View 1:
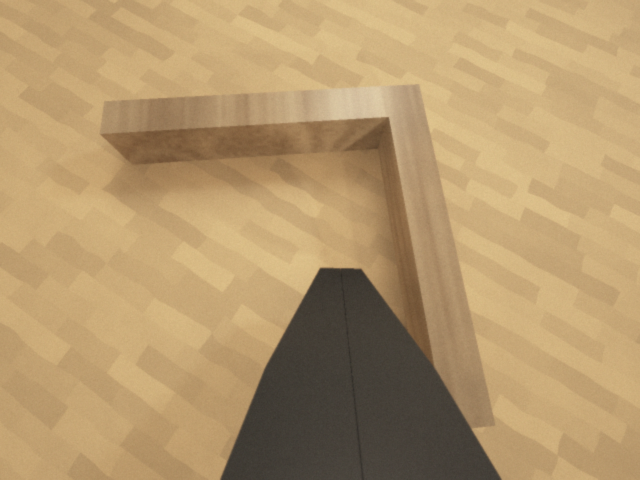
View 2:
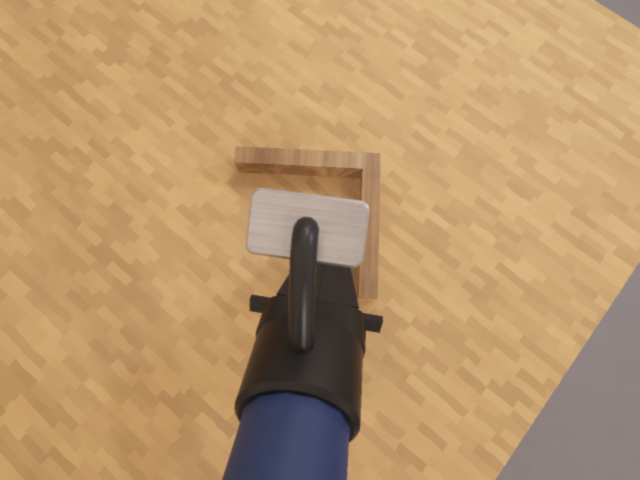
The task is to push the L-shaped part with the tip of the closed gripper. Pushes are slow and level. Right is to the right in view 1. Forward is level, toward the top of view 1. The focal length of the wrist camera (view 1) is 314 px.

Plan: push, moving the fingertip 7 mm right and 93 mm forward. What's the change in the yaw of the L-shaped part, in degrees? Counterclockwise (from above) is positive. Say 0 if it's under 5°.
0
